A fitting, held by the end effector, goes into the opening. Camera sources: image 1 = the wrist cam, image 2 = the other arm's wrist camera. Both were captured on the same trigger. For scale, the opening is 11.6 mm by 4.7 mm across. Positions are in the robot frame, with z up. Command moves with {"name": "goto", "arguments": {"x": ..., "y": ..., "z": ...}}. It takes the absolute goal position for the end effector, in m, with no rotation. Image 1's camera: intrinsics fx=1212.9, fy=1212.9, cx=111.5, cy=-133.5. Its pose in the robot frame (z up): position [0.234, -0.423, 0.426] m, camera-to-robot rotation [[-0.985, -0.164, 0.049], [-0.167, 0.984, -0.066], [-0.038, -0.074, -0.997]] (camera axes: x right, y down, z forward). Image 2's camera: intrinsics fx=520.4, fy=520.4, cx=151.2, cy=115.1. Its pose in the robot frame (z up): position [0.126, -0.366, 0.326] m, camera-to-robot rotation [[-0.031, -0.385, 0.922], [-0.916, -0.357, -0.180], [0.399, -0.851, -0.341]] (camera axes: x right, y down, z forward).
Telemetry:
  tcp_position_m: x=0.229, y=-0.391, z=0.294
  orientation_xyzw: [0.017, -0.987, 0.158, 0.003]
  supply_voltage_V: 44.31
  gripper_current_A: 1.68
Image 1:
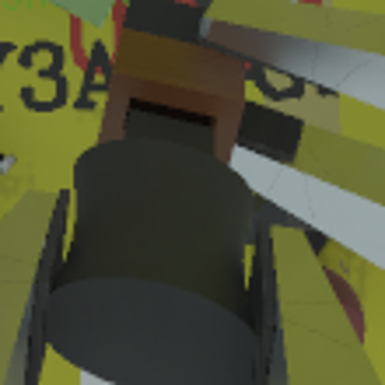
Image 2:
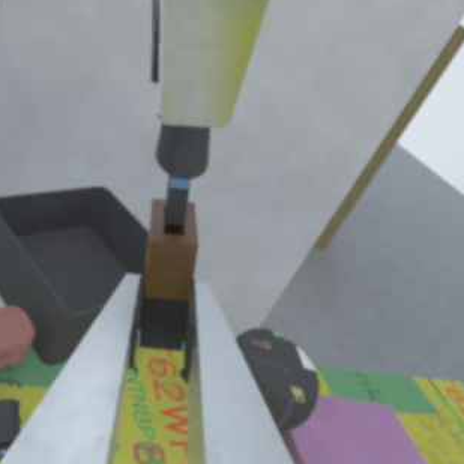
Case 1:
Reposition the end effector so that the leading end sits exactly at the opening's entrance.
{"name": "goto", "arguments": {"x": 0.229, "y": -0.392, "z": 0.292}}
